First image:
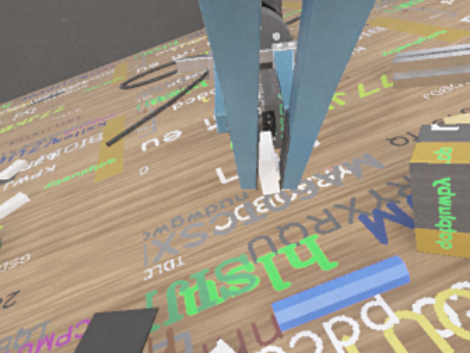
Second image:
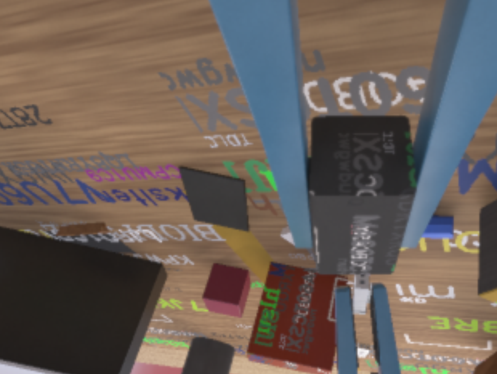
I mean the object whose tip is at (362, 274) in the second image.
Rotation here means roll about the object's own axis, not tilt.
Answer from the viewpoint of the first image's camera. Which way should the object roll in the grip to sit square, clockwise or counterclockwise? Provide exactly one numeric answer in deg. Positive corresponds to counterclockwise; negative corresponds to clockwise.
-11
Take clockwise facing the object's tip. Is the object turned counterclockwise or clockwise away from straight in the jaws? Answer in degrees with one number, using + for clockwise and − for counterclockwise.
11
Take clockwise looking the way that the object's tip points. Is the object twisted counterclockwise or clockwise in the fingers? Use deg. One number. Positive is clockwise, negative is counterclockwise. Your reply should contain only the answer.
-11
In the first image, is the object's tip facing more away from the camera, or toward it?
Away
